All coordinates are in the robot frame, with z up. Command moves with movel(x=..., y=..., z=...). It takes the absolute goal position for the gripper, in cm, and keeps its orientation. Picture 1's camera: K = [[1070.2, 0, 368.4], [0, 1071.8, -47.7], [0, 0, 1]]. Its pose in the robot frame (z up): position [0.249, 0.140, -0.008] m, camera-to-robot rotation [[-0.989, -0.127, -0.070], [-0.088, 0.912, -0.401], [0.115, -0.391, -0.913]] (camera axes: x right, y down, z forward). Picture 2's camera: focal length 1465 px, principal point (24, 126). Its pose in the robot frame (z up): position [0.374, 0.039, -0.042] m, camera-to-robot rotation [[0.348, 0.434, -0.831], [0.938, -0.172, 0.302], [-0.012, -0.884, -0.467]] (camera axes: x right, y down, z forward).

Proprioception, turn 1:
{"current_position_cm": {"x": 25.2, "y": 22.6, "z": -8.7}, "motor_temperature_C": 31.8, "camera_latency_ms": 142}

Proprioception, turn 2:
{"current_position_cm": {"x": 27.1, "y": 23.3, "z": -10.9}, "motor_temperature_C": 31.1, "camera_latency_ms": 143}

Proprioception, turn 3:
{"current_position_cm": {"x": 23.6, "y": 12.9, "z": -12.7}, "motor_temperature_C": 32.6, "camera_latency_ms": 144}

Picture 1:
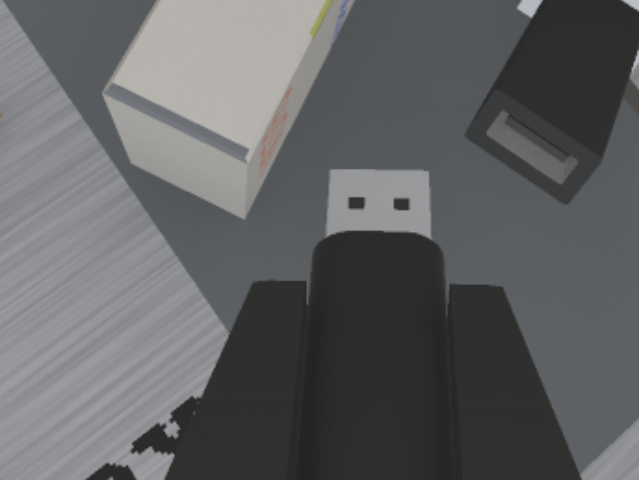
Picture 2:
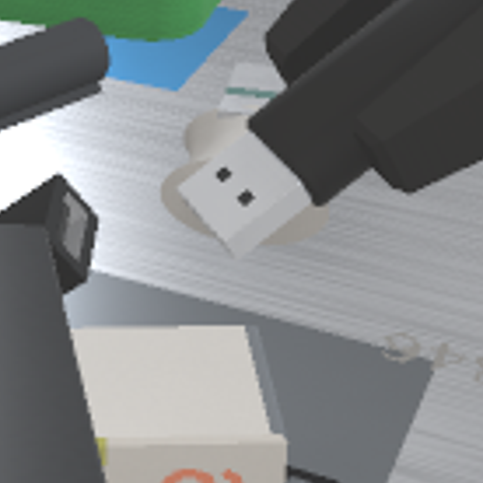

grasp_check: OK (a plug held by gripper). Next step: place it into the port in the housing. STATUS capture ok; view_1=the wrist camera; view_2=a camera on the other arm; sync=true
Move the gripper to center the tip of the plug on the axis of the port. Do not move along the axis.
movel(x=22.2, y=13.4, z=-12.4)
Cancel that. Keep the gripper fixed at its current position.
movel(x=23.6, y=12.9, z=-12.7)
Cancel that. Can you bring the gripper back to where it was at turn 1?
movel(x=25.2, y=22.6, z=-8.7)
